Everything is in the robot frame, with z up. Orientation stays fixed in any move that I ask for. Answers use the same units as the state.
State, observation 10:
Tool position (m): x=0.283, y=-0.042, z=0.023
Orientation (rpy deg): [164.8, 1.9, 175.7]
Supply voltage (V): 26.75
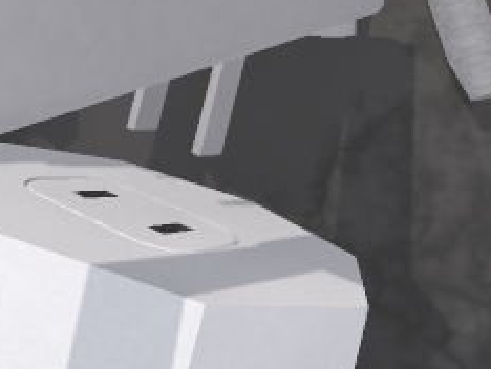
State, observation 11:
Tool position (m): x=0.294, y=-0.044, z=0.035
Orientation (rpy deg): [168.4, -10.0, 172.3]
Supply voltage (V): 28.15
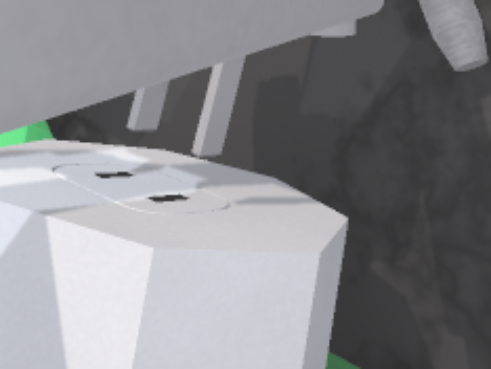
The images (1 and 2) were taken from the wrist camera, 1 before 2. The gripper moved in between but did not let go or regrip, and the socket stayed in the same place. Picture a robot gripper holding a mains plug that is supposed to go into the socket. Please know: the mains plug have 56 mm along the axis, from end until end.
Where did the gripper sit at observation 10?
x=0.283, y=-0.042, z=0.023
